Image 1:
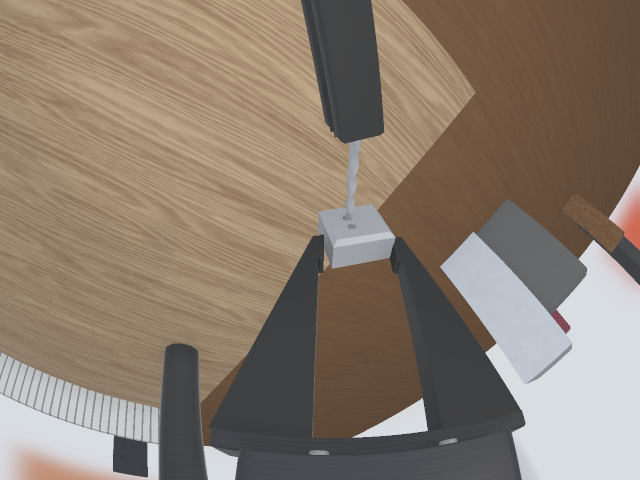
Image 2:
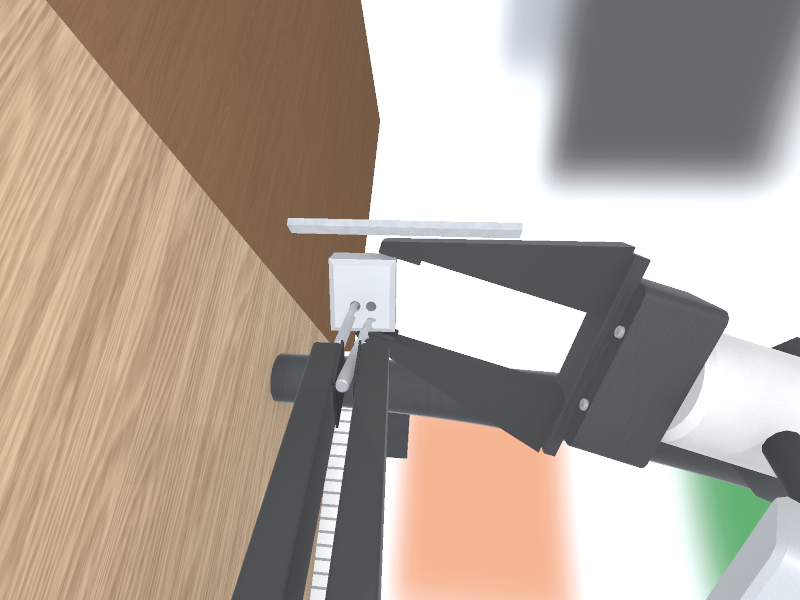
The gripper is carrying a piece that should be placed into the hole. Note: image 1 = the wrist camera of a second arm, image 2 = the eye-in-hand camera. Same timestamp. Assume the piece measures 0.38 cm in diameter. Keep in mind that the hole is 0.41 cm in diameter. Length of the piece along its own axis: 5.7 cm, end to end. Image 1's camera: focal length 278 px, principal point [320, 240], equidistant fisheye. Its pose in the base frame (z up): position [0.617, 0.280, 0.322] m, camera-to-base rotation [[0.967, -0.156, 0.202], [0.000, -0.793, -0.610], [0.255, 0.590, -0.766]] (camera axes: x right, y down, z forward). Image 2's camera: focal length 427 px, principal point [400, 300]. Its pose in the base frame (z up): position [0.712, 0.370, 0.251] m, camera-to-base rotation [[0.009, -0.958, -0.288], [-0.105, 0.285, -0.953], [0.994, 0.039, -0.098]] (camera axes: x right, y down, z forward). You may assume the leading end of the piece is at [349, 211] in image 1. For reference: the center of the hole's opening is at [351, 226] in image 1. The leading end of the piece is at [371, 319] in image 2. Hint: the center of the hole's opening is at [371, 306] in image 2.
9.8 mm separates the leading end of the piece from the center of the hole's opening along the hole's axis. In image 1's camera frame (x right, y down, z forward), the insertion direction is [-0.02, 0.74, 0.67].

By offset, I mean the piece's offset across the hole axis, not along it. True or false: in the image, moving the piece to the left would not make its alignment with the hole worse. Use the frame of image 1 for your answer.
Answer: False

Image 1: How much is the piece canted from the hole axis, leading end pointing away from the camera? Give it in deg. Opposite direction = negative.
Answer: -3

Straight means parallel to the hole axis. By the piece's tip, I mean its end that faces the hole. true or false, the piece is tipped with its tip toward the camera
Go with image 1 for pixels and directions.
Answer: true

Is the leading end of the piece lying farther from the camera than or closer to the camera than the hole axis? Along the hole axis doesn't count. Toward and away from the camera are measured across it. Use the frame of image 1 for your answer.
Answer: closer

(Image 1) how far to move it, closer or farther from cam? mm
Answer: farther, 1.8 mm
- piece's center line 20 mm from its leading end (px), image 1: [353, 170]
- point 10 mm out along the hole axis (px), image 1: [353, 209]
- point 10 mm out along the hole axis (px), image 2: [368, 314]
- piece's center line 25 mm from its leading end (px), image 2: [360, 342]
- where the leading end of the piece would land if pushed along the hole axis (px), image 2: [373, 311]
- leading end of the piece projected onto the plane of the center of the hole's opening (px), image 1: [347, 228]
